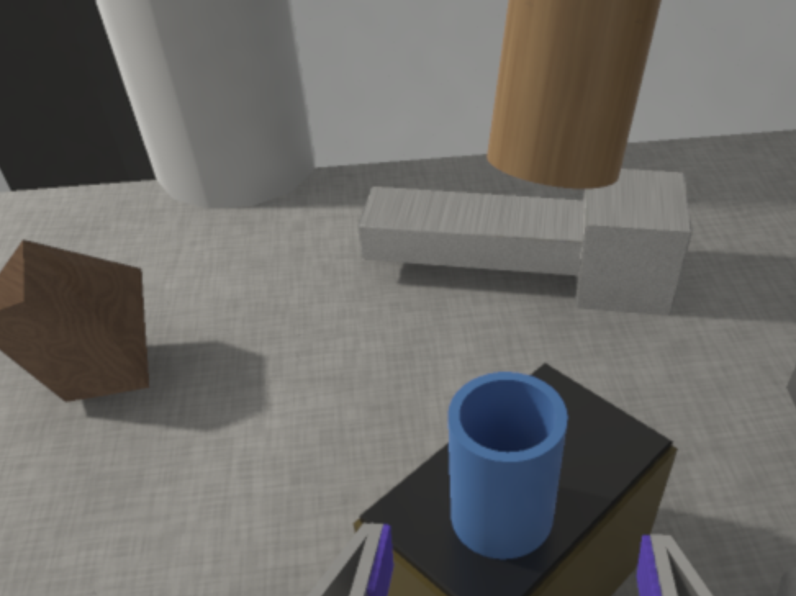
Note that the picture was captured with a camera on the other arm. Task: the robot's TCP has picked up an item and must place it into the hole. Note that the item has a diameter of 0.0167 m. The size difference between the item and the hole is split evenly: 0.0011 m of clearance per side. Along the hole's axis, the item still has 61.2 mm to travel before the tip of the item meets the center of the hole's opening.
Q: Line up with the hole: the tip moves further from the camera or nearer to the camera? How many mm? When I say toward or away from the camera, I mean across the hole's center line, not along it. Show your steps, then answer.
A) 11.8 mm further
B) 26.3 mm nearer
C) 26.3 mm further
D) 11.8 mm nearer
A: Tip at [552, 165], hole at [507, 414]
Gap along the axis ≈ 61.2 mm
Pushed straight in, it lands at [526, 463]
Its miss has a component of 47.6 px nearer to the camera
Scale that way ≈ 4.05 px/mm
Offset = 47.6 / 4.05 = 11.8 mm
So: A
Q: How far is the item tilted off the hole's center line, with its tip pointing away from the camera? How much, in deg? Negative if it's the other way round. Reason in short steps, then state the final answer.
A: If it were straight, the item would be seen about 60° from end-on
It's seen about 74° from end-on
Its tail end leans 74 - 60 = 14° further from the camera, so its tip points nearer to the camera
So: -14
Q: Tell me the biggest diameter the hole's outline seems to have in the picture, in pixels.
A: 97 px
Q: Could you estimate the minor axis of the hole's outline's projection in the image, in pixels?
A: 72 px
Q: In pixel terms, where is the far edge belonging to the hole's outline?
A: [510, 379]
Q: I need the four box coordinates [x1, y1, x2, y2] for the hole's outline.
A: [459, 379, 555, 452]
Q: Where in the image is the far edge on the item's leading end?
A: [551, 146]
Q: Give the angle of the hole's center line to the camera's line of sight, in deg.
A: 41 degrees
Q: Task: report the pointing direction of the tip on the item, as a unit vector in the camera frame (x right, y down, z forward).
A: [-0.13, 0.82, 0.56]
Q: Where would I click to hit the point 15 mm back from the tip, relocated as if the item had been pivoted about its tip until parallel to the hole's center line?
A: [563, 42]
